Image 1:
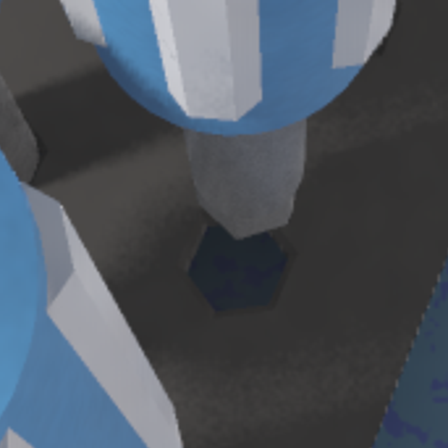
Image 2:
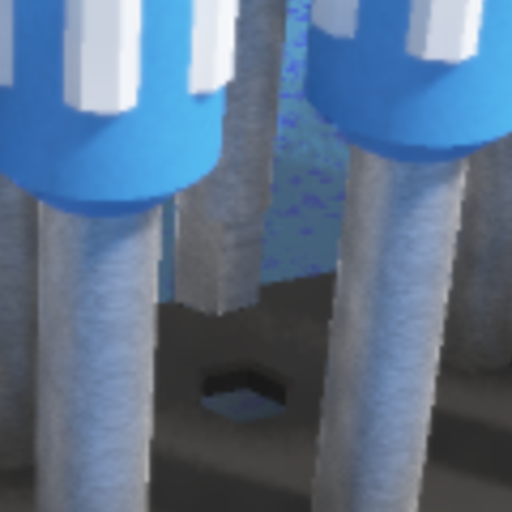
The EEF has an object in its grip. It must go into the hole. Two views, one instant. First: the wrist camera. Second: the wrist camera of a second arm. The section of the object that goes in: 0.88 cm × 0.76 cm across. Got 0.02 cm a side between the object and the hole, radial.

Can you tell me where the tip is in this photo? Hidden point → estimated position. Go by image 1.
(249, 188)

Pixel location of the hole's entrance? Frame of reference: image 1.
(236, 260)

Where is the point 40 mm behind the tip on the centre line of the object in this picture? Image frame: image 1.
(239, 54)

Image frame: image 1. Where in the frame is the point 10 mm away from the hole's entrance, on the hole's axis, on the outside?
(230, 234)

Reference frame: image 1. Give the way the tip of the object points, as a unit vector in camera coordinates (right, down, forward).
[-0.02, 0.32, 0.95]

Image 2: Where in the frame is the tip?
(213, 295)

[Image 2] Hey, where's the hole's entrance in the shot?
(243, 389)

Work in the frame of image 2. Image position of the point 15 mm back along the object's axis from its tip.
(225, 147)

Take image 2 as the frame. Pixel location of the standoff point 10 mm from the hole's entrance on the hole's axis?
(250, 302)

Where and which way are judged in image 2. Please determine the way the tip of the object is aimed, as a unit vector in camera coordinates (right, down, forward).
[-0.03, 0.87, 0.50]

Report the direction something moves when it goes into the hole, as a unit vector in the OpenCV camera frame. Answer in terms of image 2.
[-0.02, 0.84, 0.54]

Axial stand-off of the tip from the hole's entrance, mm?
11.5 mm

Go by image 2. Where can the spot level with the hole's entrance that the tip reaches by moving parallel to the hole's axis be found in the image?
(206, 396)

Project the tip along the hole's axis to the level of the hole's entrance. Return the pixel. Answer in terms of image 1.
(254, 221)

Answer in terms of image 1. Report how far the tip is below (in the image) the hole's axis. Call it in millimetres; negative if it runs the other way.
-3.5

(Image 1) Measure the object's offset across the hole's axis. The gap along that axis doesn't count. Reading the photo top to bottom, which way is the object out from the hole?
Toward the top

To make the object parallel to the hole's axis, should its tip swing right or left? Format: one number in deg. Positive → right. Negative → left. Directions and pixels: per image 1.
1.5

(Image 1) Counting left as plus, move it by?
1.6 mm

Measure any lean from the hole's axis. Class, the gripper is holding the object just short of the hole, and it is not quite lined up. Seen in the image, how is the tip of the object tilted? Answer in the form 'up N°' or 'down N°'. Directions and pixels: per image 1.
up 2.4°

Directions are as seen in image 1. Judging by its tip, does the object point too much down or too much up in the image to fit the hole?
up

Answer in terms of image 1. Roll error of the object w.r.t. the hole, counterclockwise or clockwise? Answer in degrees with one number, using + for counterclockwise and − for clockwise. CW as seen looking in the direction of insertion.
10.1
